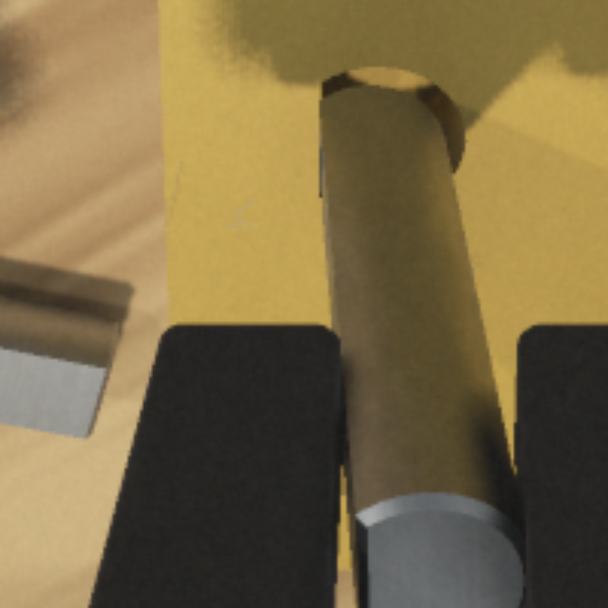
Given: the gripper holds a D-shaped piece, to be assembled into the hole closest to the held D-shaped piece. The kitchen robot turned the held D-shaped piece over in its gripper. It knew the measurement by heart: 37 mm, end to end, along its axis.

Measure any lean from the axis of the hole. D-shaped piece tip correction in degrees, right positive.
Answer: 4

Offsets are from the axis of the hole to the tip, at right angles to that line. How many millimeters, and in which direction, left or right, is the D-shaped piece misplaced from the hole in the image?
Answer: 1 mm, left

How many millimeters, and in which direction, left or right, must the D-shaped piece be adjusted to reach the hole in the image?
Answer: 1 mm, right

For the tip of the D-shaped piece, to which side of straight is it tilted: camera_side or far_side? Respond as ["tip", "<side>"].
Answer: ["tip", "far_side"]

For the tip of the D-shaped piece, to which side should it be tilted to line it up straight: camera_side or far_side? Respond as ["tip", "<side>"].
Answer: ["tip", "camera_side"]

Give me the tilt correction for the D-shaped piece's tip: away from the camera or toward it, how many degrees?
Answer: Toward the camera, 5°

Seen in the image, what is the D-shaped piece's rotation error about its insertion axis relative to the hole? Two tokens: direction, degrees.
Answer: anticlockwise 2

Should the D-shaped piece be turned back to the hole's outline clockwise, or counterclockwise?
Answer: clockwise
